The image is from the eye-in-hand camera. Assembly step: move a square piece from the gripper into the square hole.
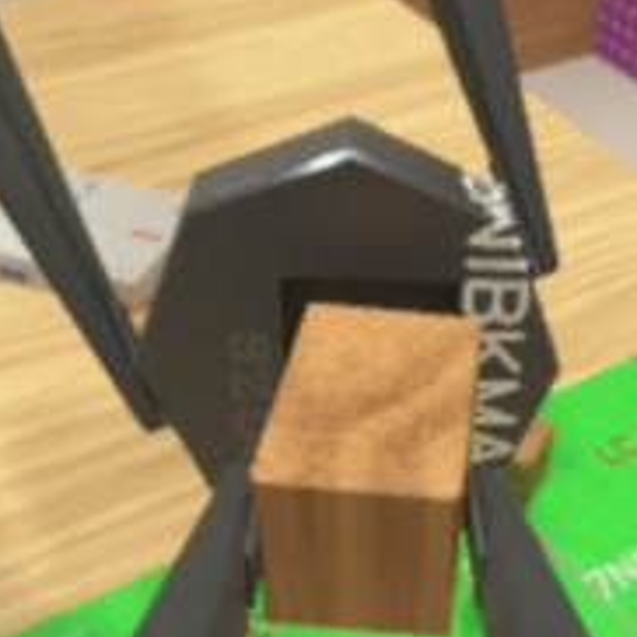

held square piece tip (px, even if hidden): (395, 382)
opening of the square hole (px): (371, 361)
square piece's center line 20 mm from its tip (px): (378, 462)
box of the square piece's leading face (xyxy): [315, 306, 476, 452]
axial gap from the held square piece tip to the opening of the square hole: 13.7 mm
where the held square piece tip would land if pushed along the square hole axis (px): (393, 341)
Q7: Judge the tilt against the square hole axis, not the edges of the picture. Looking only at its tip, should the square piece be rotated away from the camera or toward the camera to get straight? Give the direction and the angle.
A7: Away from the camera, 5°
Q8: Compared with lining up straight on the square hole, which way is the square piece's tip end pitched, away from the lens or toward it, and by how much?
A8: Toward the lens, 5°
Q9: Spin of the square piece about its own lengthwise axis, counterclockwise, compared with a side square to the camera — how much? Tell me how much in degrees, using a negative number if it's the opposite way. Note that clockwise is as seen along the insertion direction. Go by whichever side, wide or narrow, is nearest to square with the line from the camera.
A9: 10
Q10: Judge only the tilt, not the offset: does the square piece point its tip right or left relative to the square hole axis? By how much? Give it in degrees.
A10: 8° right
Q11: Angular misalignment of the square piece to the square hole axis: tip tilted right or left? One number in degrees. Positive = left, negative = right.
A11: -8
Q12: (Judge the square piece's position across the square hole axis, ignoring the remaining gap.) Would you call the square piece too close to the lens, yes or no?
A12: Yes
